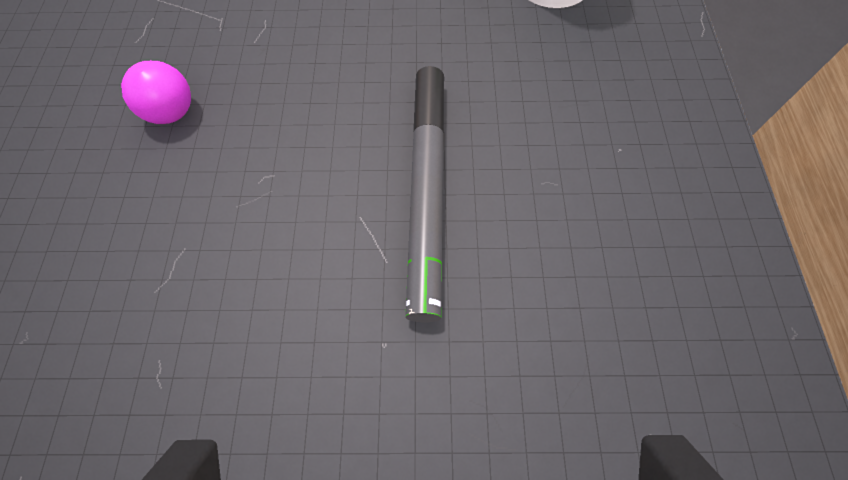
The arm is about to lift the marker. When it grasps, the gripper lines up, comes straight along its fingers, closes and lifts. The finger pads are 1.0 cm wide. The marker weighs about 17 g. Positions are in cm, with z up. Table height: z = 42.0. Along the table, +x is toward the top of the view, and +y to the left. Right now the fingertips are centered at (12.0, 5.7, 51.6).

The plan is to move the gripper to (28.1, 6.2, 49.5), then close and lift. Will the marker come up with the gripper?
No.

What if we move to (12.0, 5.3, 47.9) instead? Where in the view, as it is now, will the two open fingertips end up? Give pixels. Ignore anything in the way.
(287, 461) and (602, 458)

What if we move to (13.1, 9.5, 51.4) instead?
(73, 413) and (464, 409)
